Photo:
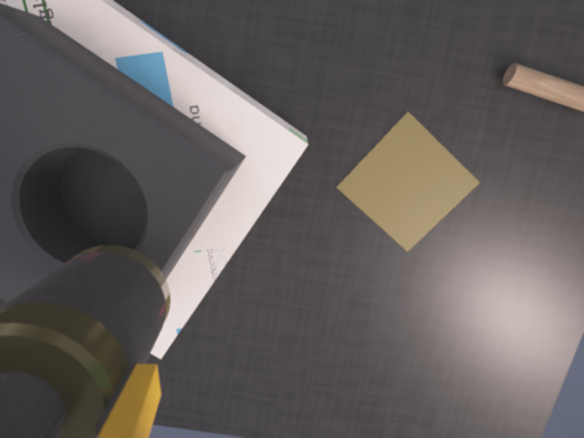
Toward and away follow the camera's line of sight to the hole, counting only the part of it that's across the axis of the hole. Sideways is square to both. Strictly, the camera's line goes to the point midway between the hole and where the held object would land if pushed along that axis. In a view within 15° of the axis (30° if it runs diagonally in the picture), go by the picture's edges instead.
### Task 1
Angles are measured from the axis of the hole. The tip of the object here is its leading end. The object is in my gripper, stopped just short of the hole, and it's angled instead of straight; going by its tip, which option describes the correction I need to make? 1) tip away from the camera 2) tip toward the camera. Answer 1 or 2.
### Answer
2
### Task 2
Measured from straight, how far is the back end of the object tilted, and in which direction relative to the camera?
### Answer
7°, toward the camera
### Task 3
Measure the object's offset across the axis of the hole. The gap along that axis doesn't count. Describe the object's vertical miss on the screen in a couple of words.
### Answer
Too far down
